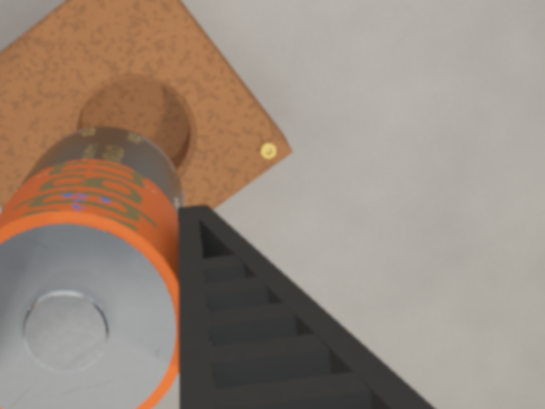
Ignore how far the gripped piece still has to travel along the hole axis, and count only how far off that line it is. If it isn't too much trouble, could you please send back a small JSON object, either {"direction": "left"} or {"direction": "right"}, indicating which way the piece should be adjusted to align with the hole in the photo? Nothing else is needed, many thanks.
{"direction": "right"}
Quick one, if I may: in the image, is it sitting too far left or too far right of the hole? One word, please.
left
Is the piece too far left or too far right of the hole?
left
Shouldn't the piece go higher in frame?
No
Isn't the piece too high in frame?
Yes
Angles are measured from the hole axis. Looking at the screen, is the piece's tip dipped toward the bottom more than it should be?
Yes
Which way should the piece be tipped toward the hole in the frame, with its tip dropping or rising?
rising
